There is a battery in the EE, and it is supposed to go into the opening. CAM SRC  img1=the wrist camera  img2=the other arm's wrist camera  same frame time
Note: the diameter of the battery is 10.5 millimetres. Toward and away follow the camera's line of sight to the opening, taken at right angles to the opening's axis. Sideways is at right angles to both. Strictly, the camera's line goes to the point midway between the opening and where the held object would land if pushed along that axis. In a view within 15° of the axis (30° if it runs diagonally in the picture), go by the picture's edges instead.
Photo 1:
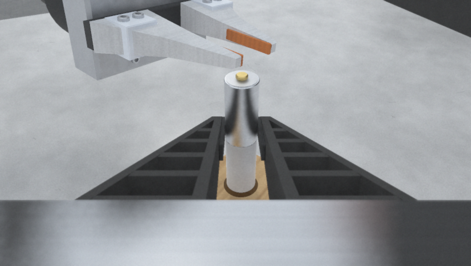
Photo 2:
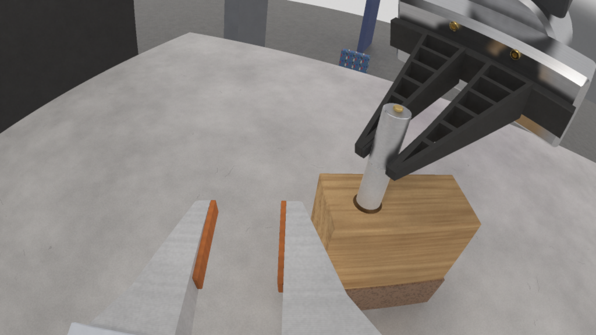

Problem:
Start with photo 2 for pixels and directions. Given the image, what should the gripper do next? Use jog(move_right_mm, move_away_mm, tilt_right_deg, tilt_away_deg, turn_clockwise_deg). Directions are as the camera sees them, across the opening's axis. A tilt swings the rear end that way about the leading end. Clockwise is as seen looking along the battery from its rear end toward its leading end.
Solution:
jog(0.0, 0.0, 0, 0, 0)
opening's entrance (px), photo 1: (240, 184)
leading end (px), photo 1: (240, 182)
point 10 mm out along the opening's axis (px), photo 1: (241, 164)
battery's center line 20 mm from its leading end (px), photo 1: (241, 141)
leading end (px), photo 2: (368, 201)
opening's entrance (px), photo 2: (367, 202)
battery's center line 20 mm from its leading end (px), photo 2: (380, 164)
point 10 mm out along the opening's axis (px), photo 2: (373, 185)
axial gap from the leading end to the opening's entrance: 0.9 mm
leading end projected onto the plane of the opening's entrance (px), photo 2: (367, 202)
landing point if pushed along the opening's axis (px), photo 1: (240, 184)
